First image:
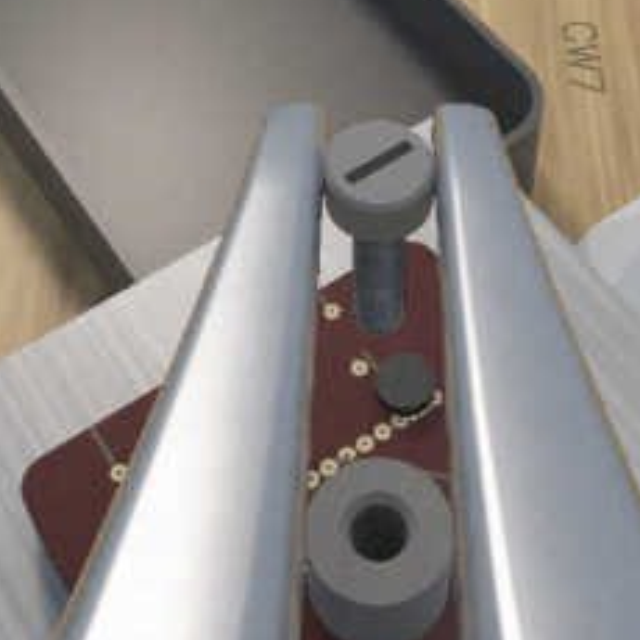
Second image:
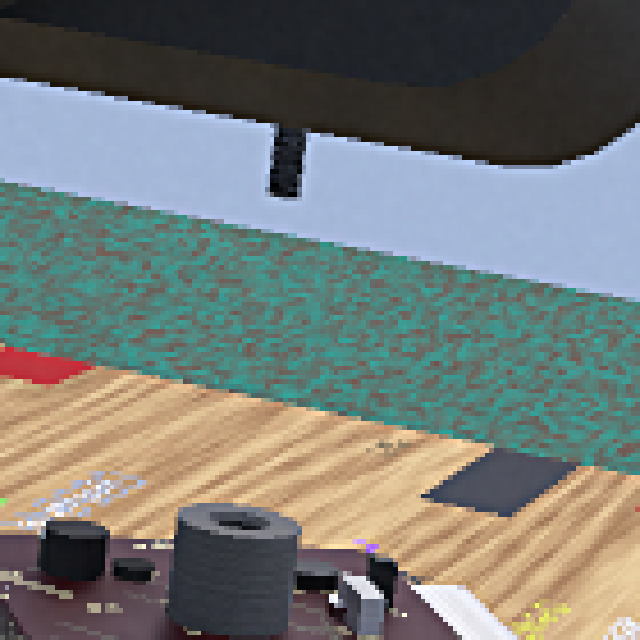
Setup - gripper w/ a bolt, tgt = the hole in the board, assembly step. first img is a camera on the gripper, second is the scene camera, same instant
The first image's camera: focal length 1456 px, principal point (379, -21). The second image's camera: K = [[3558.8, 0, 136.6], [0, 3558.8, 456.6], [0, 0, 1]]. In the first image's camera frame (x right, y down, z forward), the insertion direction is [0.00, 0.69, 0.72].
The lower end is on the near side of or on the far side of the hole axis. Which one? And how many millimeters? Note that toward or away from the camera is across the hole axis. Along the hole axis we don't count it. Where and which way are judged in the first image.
1 mm to the far side
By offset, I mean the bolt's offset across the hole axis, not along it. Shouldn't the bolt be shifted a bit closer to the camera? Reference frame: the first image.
Yes
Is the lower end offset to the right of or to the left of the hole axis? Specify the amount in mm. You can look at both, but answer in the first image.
0 mm
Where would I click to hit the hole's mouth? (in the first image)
(378, 528)
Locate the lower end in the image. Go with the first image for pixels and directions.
(379, 313)
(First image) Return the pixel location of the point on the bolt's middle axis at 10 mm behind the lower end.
(379, 239)
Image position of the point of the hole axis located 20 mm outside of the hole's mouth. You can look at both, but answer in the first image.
(378, 429)
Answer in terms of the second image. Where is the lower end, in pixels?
(283, 195)
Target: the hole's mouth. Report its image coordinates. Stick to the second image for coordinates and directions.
(239, 520)
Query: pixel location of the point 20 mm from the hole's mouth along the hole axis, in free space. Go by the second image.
(261, 349)
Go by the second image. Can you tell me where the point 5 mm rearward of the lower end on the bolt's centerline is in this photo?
(288, 150)
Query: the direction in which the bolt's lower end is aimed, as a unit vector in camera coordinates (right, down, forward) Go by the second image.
[-0.12, 0.96, 0.25]
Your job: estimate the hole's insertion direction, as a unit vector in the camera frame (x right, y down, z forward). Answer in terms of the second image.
[-0.12, 0.96, 0.25]
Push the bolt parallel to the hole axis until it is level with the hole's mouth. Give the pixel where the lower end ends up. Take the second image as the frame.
(241, 519)
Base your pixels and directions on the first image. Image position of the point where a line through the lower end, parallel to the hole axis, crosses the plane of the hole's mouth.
(379, 522)
